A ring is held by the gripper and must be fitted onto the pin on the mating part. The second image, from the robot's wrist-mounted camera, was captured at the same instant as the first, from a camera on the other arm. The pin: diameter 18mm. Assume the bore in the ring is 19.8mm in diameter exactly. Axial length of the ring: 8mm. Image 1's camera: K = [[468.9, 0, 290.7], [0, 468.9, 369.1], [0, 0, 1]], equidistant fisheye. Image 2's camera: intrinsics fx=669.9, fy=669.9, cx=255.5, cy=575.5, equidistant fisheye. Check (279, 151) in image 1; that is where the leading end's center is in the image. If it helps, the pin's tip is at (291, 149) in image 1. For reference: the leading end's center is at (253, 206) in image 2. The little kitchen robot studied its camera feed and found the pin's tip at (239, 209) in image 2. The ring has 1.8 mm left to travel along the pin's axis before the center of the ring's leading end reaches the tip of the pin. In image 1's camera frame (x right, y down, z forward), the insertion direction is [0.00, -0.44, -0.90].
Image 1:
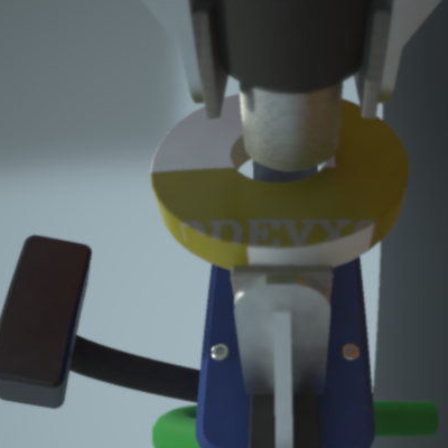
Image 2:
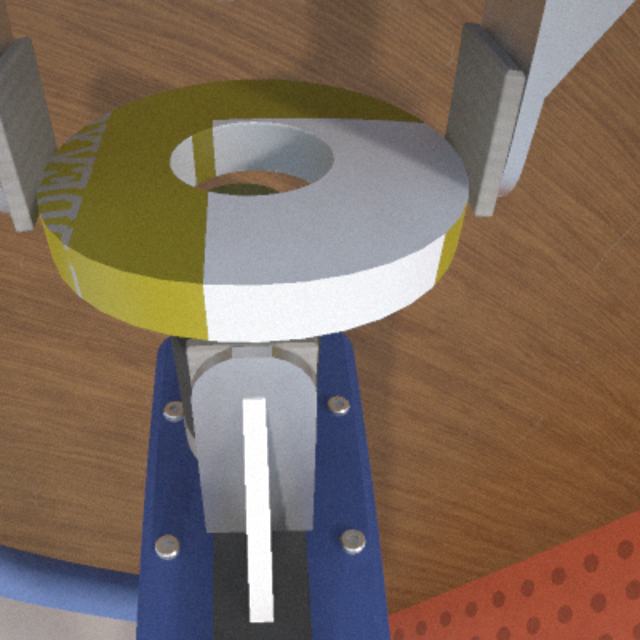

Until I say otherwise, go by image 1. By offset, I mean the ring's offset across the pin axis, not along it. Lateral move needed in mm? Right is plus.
2.3 mm
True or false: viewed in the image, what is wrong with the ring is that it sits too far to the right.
False
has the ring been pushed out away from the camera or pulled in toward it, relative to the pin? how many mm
pushed out away from the camera, 1.9 mm
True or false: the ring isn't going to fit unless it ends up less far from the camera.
True
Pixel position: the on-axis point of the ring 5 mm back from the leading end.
(279, 169)
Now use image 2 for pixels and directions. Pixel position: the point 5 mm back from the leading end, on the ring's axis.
(252, 174)
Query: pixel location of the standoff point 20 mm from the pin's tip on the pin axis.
(232, 74)
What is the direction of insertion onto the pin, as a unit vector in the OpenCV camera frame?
[0.03, 0.43, 0.90]
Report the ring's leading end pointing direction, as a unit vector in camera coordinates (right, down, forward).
[0.02, 0.43, 0.90]
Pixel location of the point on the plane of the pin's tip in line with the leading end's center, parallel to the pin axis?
(253, 218)
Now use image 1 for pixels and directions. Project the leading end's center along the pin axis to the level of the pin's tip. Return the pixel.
(279, 143)
